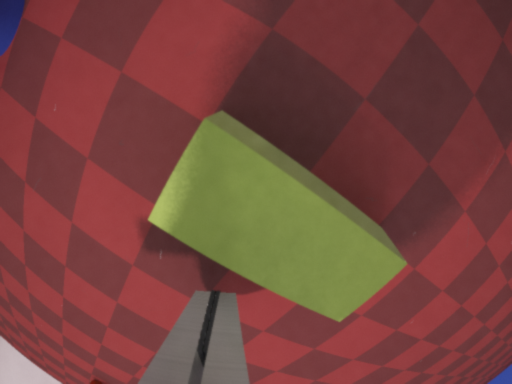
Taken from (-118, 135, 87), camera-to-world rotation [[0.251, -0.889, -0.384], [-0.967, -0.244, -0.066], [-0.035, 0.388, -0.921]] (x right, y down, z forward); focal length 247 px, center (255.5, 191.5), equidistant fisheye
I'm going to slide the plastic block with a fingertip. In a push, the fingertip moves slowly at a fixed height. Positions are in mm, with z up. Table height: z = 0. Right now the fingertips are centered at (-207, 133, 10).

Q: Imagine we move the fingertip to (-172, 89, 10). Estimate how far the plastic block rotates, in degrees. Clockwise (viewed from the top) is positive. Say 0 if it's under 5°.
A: -29

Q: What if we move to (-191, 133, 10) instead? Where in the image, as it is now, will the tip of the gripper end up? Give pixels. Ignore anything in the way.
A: (223, 277)

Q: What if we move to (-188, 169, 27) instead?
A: (124, 274)
